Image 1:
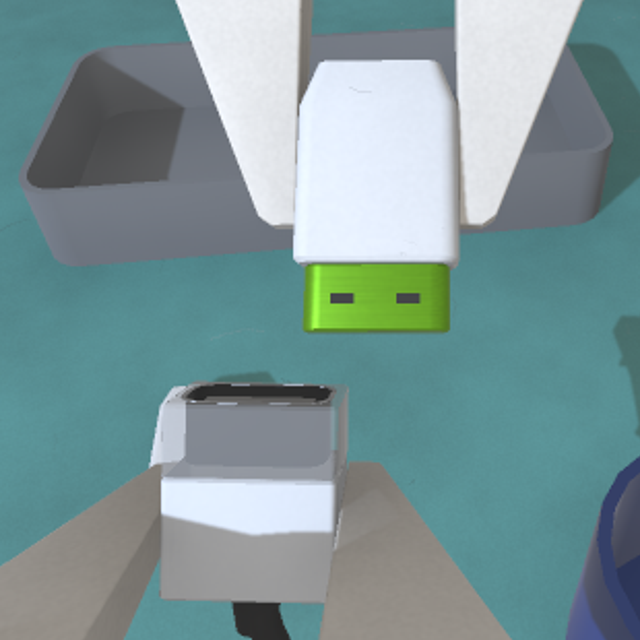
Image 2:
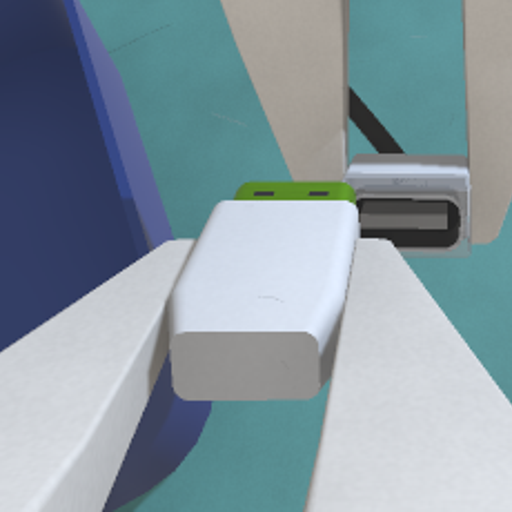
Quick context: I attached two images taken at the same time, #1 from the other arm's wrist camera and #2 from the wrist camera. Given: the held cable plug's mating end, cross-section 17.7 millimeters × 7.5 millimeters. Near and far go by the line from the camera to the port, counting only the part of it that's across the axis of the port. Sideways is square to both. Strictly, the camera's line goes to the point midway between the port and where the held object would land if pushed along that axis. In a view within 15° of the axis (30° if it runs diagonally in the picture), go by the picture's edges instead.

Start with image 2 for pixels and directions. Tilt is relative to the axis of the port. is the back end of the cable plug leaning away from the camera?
yes
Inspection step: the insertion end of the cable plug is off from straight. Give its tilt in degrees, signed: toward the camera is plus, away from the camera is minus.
12°
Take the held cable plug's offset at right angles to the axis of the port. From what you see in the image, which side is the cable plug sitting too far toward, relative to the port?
The left
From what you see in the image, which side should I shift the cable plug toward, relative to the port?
The right
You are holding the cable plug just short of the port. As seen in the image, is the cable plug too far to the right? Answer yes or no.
No
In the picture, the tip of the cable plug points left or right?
left
